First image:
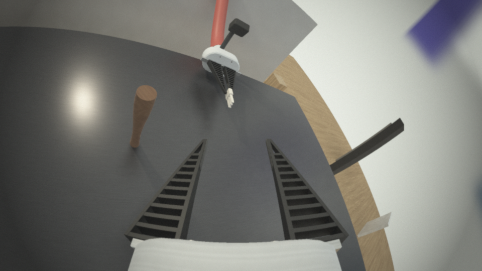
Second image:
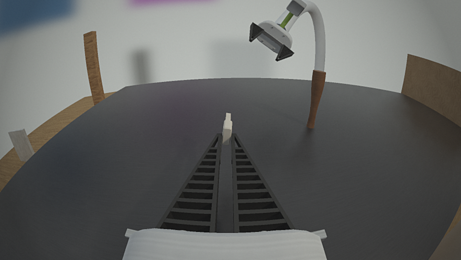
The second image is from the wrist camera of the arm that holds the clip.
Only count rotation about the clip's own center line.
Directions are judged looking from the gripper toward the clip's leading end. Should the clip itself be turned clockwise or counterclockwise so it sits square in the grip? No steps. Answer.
counterclockwise
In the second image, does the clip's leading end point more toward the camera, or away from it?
away
